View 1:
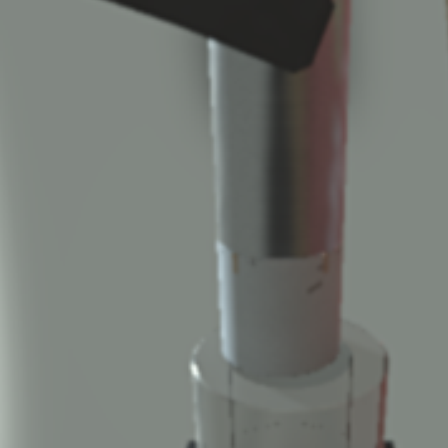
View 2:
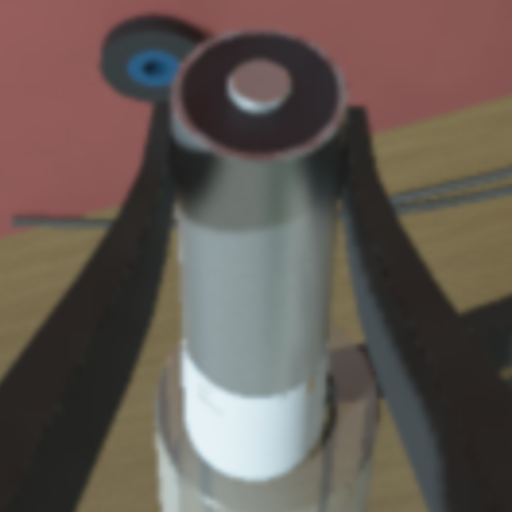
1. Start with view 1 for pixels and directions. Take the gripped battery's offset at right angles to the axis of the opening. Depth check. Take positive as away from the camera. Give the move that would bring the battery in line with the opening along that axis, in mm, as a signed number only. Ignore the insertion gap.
-1.9
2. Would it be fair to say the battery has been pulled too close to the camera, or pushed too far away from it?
pushed
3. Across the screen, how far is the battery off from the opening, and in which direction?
1.6 mm to the left
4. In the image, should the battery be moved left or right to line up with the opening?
Right
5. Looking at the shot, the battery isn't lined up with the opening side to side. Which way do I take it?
Right
